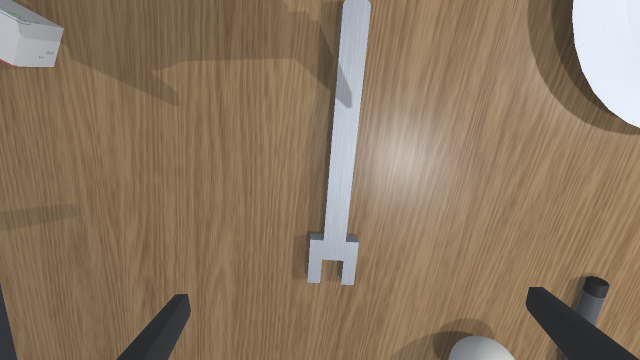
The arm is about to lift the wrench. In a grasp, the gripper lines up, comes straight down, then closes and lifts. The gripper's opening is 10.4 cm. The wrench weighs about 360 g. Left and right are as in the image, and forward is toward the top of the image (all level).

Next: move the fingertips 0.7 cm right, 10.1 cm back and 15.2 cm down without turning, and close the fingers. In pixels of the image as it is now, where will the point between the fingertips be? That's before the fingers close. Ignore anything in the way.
[341, 276]

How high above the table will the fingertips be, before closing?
0.6 cm

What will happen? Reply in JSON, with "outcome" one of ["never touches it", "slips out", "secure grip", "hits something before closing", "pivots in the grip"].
{"outcome": "pivots in the grip"}

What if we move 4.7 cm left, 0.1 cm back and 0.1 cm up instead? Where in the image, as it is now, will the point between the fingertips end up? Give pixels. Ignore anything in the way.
[205, 304]

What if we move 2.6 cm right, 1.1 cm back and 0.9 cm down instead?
[428, 308]

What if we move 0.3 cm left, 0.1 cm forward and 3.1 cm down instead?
[342, 245]

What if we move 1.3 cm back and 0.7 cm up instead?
[358, 350]

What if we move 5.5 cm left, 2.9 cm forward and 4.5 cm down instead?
[213, 166]

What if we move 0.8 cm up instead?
[360, 318]

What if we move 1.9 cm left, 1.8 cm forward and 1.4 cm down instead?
[297, 225]
